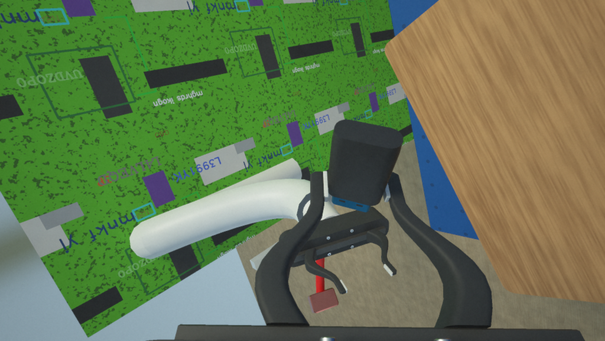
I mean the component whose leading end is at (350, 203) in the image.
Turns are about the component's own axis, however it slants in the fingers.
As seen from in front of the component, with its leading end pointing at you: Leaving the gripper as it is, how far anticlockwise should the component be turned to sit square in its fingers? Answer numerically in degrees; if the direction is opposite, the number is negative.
-17

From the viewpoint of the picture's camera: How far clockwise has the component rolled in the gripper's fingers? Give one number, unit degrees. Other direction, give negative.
+17

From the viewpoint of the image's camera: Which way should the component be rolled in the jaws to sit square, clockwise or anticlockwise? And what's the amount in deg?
Anticlockwise, 17 degrees
